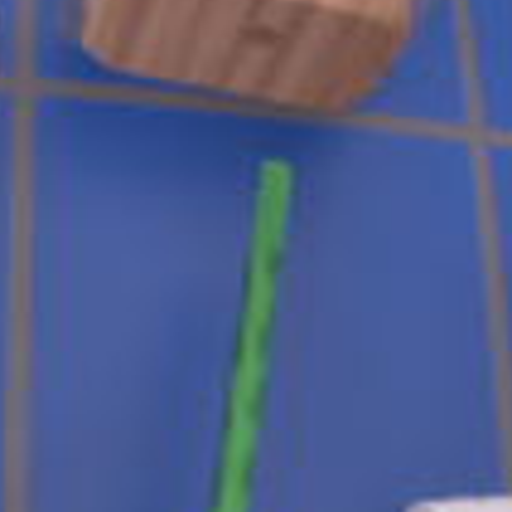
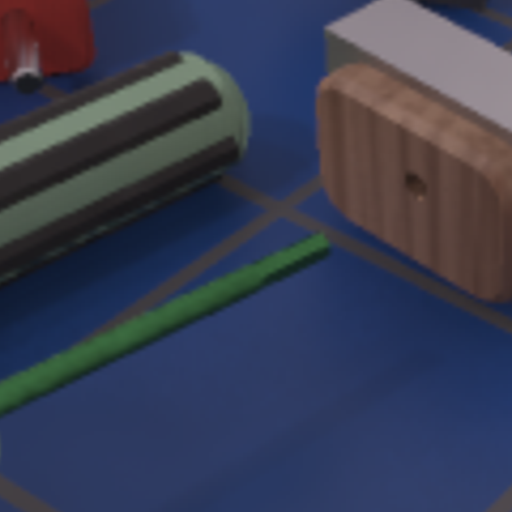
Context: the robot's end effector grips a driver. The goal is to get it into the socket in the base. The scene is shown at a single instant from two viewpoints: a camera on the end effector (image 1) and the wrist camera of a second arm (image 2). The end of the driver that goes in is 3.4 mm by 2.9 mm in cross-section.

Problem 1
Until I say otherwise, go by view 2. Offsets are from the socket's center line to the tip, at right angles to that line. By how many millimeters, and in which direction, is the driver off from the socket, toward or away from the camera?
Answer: 3 mm toward the camera
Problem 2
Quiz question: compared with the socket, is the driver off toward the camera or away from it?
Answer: Toward it
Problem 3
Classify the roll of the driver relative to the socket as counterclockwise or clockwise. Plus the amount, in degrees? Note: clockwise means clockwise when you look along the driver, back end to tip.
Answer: Unclear from this view: probably between 22° clockwise and 19° counterclockwise. A closer look or another angle would help.
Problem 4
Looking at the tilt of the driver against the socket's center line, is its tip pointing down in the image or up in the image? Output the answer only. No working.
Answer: Down
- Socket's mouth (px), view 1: (261, 37)
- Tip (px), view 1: (275, 167)
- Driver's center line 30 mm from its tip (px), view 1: (239, 432)
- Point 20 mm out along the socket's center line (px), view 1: (252, 196)
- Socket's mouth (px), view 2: (416, 186)
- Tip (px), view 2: (323, 244)
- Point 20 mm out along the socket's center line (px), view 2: (296, 260)
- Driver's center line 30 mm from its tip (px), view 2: (102, 350)
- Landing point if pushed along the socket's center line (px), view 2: (427, 180)
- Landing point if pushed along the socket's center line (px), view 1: (282, 31)
